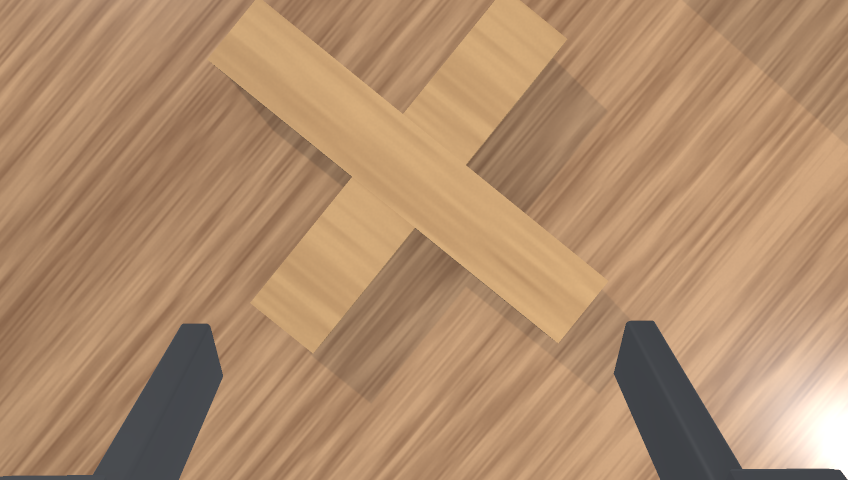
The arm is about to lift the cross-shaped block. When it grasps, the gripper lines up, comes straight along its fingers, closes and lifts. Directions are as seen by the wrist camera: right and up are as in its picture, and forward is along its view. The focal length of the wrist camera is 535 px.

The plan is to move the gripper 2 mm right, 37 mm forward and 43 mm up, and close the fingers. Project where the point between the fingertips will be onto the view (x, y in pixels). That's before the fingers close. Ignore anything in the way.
(427, 177)

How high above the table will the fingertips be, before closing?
10 mm

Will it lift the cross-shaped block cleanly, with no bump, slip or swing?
Yes.

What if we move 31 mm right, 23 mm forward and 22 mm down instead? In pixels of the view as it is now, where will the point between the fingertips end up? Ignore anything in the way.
(537, 413)

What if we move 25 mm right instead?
(533, 350)

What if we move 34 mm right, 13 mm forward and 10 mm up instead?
(556, 299)

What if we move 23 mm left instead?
(314, 349)

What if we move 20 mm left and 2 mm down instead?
(329, 356)
